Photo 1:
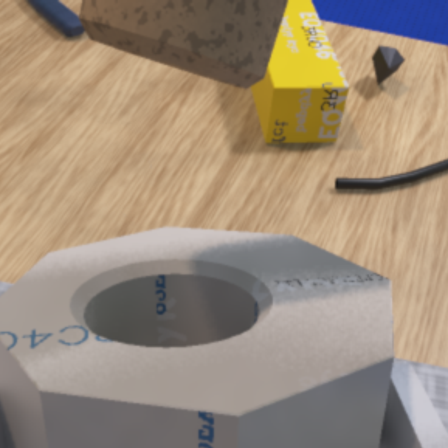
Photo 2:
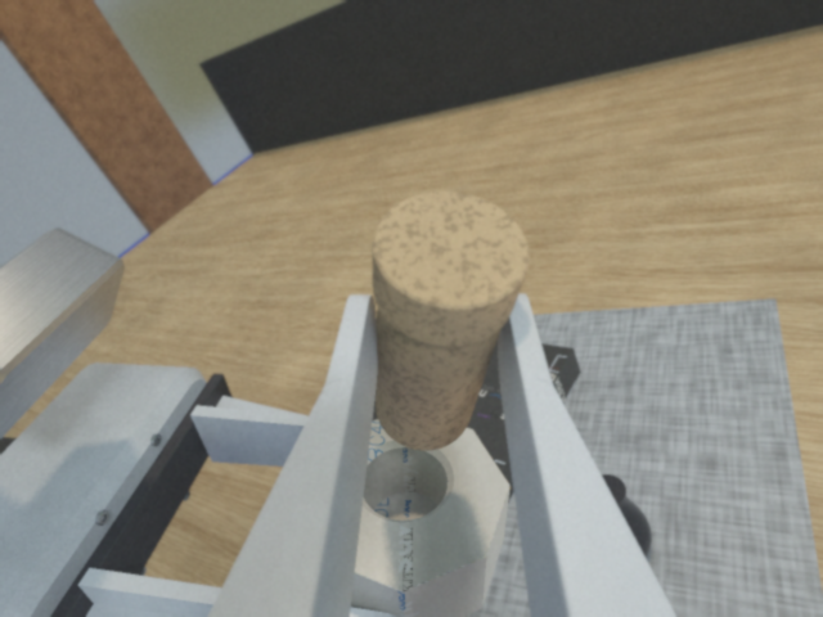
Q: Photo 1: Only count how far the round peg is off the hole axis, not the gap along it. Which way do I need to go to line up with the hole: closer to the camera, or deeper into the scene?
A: Closer to the camera.
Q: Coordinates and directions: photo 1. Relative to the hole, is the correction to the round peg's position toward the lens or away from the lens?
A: Toward the lens
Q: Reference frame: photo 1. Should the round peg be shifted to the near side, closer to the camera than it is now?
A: Yes
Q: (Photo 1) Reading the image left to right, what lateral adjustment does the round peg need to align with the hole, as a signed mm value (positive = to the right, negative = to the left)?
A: -0.7 mm
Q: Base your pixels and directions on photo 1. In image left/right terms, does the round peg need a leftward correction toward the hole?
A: Yes
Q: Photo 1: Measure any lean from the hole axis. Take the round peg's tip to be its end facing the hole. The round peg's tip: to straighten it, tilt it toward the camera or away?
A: Away, by 8°.
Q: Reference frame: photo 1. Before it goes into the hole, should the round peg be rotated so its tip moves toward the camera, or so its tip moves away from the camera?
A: It should be rotated so its tip moves away from the camera.
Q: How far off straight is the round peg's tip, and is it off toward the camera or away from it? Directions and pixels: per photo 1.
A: 8°, toward the camera
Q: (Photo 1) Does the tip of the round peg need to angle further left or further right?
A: Further right
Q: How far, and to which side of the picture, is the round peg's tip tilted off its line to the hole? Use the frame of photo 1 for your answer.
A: 18° to the left
